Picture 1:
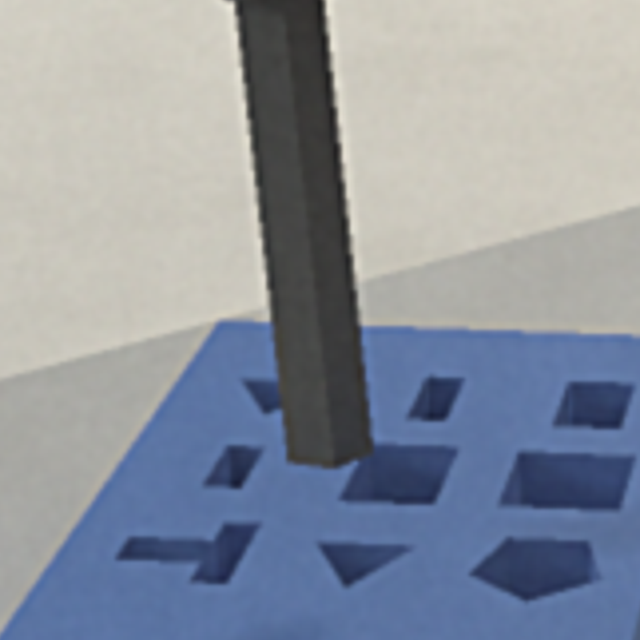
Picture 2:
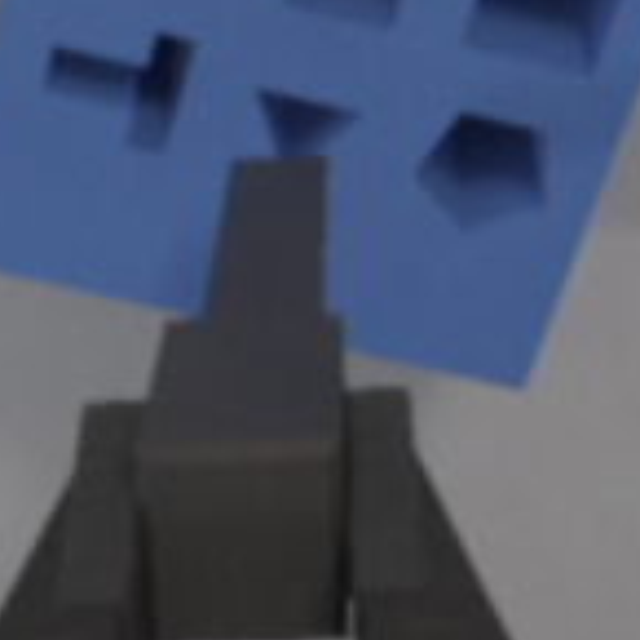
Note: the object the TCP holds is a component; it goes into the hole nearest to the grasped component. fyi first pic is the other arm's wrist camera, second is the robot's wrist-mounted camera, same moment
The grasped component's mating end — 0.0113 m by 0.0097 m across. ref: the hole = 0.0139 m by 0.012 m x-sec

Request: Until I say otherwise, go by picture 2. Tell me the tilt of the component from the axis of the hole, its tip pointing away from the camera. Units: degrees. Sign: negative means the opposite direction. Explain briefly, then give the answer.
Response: Tip at [281, 184]
50 mm back along its center line: [262, 357]
If it were straight, that would be at [276, 510]
The difference has a component of 134.3 px towards the camera
At about 8.88 px/mm, that's 134.3 / 8.88 = 15.1 mm
Its tail end leans asin(15.1 / 50) = 18° that way, so its tip points away from the camera
Final answer: +18

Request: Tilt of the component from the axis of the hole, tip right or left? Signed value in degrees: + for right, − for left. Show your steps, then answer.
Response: Tip at [281, 184]
50 mm back along its center line: [262, 357]
If it were straight, that would be at [276, 510]
The difference has a component of 14.1 px left
At about 10.95 px/mm, that's 14.1 / 10.95 = 1.3 mm
Its tail end leans asin(1.3 / 50) = 1° that way, so its tip points right
Final answer: +1

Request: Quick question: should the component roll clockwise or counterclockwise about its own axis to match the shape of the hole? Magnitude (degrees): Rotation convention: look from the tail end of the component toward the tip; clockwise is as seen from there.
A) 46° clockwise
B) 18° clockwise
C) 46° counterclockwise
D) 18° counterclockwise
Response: B
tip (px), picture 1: [332, 462]
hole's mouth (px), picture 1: [359, 558]
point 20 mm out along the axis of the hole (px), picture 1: [347, 420]
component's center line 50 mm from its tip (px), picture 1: [288, 67]
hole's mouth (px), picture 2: [301, 127]
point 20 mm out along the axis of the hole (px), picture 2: [301, 229]
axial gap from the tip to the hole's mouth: 13.6 mm
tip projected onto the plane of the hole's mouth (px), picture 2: [282, 117]
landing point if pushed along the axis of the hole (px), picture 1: [340, 554]
